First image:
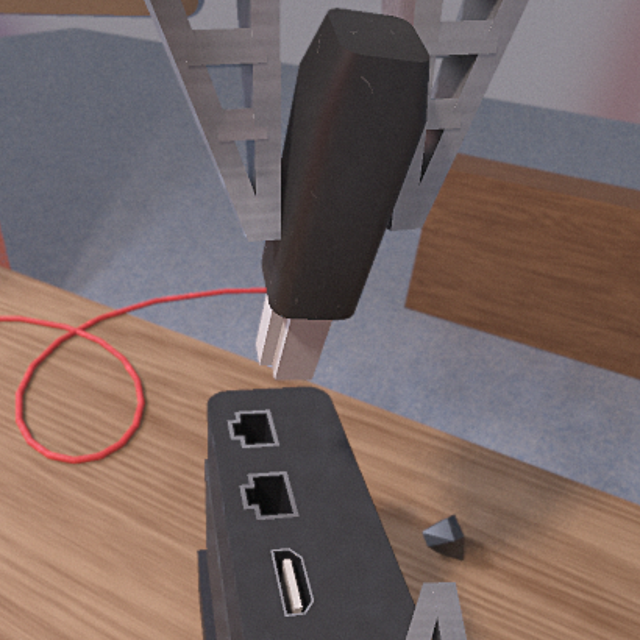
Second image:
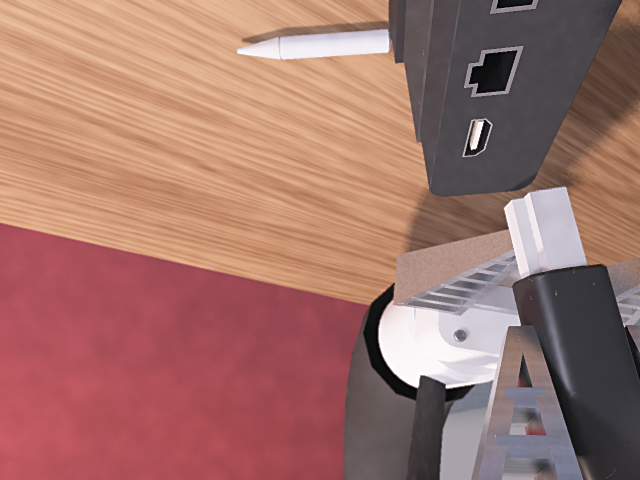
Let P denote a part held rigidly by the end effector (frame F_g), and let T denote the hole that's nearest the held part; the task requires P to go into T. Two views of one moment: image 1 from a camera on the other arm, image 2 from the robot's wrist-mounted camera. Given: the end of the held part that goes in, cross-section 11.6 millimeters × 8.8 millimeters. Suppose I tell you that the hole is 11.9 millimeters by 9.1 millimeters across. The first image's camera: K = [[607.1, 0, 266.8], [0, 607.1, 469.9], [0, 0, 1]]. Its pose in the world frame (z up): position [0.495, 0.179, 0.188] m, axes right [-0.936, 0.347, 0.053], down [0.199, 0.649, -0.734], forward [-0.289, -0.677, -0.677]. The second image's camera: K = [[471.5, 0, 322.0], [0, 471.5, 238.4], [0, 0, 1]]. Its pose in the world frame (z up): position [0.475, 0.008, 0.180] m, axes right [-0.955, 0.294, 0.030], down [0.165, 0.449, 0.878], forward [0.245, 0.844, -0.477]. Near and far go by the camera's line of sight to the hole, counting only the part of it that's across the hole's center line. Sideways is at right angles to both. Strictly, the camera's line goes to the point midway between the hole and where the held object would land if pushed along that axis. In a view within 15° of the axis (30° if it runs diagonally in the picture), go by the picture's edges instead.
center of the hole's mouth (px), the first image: (272, 494)
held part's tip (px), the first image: (288, 356)
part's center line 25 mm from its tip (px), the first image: (322, 233)
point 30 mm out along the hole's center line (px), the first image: (282, 378)
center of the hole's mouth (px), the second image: (495, 72)
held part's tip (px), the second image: (536, 198)
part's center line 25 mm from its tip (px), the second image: (569, 328)
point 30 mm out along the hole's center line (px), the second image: (526, 179)
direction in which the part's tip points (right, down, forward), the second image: [-0.13, -0.96, 0.25]
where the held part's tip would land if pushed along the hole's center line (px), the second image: (499, 72)
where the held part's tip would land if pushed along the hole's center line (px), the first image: (275, 494)
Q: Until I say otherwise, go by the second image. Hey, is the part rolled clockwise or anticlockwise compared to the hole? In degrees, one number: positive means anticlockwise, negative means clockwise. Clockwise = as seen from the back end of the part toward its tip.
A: 0.0
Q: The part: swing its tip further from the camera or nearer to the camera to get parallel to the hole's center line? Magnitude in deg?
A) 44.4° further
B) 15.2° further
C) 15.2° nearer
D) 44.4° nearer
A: B
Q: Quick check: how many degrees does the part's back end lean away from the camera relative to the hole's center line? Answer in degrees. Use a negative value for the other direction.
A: 15.2
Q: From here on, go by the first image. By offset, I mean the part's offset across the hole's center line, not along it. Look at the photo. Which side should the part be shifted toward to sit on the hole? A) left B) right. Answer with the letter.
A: A
